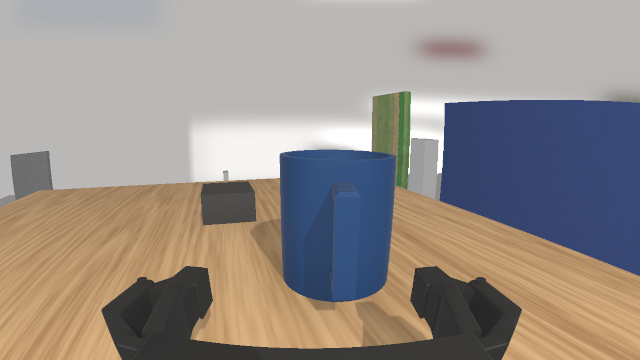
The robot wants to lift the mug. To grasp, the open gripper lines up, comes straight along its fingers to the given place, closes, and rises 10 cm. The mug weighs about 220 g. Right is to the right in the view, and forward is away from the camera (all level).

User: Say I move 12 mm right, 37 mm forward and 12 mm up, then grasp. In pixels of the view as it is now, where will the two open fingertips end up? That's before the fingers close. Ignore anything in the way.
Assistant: (251, 234) and (416, 233)

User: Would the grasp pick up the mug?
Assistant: Yes.
